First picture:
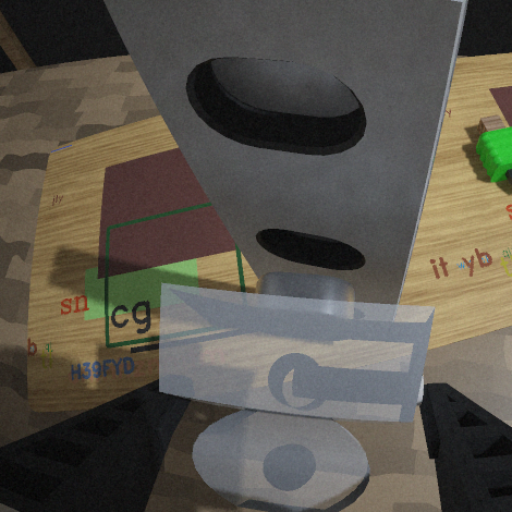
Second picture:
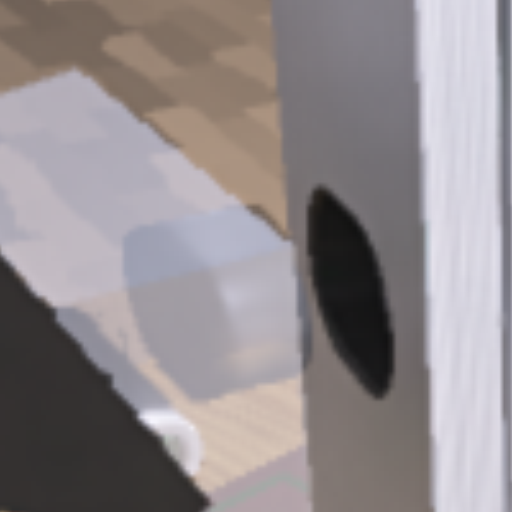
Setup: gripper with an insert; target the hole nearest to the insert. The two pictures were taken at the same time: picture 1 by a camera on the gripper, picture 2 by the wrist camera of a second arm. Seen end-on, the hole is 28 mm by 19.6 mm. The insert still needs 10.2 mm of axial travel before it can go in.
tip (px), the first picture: x=306, y=284
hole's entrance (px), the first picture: x=309, y=251
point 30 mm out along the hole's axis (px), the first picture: x=281, y=361
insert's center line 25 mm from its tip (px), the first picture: x=294, y=384
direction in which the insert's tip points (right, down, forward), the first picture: [0.07, -0.88, 0.47]
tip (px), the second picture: x=266, y=290
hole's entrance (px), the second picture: x=348, y=292
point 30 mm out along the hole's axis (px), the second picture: x=90, y=340
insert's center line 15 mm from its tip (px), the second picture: x=140, y=320
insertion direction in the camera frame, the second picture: [0.92, -0.22, 0.33]
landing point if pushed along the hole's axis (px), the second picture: x=352, y=274
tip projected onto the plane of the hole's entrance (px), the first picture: x=315, y=247

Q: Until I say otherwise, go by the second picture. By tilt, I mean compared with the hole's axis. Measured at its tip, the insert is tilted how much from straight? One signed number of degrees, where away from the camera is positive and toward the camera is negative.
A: +6.6°

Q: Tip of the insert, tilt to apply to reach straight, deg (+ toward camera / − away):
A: 6.6°

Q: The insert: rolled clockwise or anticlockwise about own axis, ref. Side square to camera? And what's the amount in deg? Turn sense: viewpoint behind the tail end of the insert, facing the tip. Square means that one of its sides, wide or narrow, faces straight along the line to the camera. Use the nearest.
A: 26.8 deg clockwise

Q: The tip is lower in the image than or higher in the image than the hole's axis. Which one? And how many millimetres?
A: 1.9 mm higher

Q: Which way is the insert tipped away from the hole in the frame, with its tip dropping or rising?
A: rising

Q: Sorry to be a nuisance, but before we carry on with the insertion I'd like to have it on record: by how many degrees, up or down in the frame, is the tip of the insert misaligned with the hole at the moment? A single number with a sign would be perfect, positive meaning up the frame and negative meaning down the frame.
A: +3.0°

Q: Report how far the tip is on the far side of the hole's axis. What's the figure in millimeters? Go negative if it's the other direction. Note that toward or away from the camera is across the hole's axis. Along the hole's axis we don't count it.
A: -3.1

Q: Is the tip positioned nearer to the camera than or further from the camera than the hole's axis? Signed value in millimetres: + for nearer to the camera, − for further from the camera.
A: 3.1

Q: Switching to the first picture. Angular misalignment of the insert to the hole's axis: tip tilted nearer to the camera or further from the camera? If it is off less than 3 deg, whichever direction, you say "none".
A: none
